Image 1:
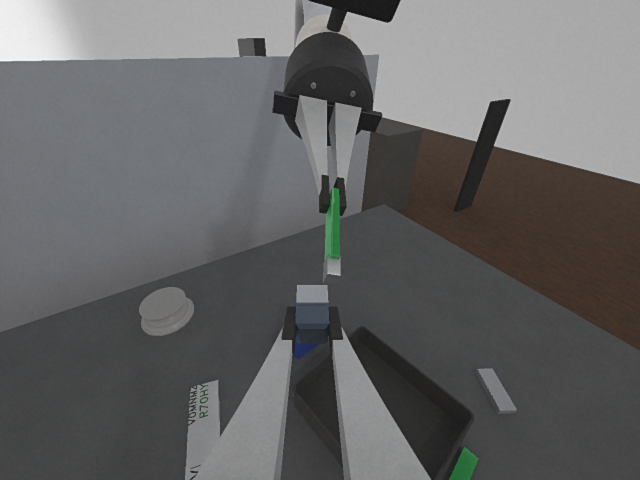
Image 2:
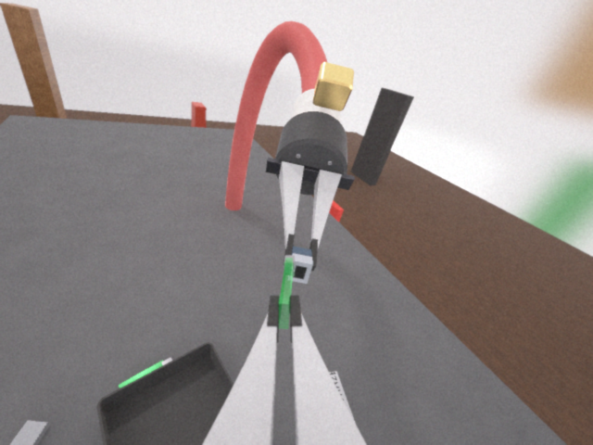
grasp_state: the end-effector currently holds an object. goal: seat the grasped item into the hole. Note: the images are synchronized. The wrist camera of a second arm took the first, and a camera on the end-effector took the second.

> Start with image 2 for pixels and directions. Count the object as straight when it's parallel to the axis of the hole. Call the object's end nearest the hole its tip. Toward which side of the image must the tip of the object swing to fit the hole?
Left
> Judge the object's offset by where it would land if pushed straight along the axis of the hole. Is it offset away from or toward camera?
Toward
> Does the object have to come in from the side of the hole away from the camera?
No
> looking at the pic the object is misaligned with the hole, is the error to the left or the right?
to the left
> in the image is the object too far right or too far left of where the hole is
too far left
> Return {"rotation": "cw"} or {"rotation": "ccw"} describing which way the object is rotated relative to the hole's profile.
{"rotation": "ccw"}
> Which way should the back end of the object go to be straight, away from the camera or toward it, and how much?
Away from the camera, 8 degrees.
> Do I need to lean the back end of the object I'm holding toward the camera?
No.
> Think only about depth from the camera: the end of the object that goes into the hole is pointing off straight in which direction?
Away from the camera
